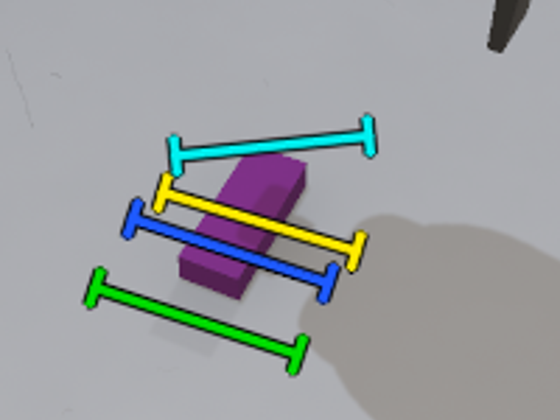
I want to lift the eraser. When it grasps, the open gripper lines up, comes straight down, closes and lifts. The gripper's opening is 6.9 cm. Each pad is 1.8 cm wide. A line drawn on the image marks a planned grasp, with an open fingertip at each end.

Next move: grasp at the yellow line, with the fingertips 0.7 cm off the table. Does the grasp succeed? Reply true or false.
true
